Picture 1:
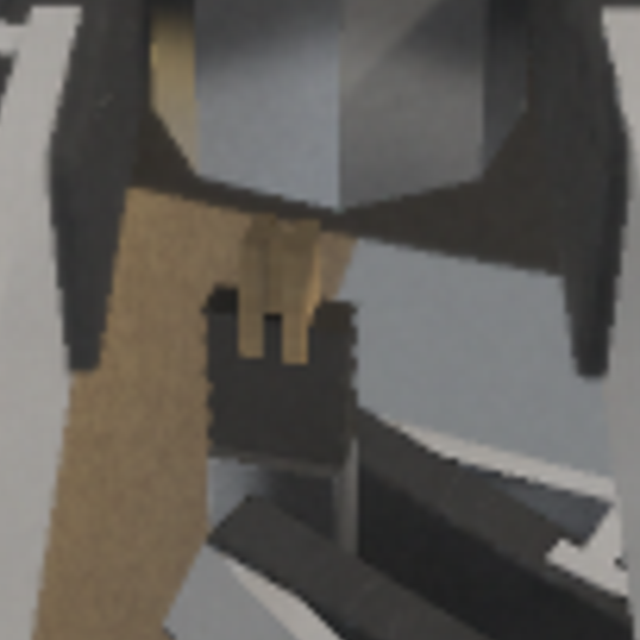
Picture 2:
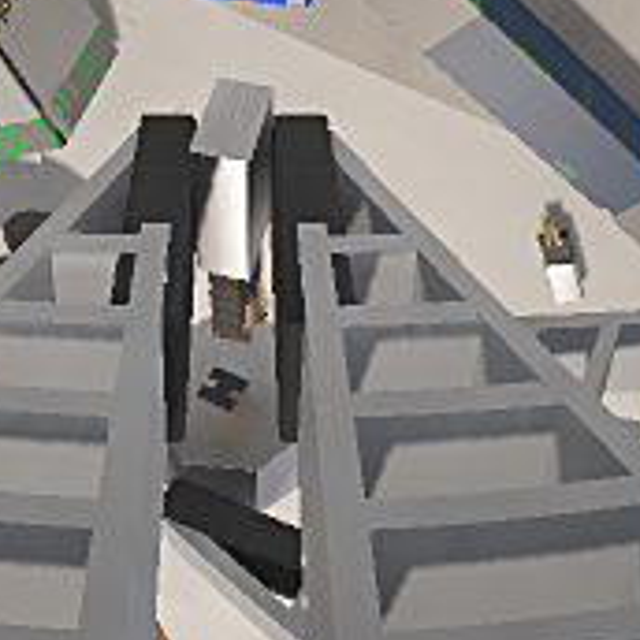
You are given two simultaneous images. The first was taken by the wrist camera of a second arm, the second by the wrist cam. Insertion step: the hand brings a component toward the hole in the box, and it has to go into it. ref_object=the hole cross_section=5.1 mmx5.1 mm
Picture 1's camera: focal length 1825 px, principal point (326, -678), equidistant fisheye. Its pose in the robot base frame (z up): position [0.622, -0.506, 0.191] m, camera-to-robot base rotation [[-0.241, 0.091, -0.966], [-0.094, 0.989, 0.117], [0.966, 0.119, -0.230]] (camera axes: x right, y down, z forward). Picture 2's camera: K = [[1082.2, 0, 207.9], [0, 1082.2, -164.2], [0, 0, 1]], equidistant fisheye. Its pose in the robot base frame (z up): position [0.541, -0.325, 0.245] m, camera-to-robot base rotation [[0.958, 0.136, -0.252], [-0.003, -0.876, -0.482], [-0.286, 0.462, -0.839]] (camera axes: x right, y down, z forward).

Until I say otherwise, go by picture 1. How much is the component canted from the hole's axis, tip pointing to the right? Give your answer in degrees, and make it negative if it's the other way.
0
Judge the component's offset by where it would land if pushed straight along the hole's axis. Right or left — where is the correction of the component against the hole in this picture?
Right
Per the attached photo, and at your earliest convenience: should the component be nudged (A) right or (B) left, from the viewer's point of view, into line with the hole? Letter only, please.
A
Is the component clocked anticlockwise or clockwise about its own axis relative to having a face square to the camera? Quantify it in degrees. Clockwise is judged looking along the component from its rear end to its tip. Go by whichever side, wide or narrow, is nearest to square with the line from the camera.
Unclear from this view: probably between 10 deg clockwise and 32 deg anticlockwise. I'd look again from closer, or from another side.
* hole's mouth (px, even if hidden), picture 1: (342, 102)
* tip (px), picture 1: (279, 233)
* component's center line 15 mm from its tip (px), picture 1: (281, 403)
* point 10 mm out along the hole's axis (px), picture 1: (341, 230)
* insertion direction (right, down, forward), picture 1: [0.01, -1.00, -0.10]
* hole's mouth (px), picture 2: (222, 388)
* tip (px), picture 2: (238, 326)
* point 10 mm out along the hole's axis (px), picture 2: (221, 351)
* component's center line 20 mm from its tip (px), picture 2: (235, 233)
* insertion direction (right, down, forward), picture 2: [0.03, 0.83, 0.56]
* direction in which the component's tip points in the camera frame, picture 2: [0.03, 0.83, 0.56]
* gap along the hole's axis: 10.3 mm
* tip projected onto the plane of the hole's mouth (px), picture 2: (238, 365)
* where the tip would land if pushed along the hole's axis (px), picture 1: (279, 102)
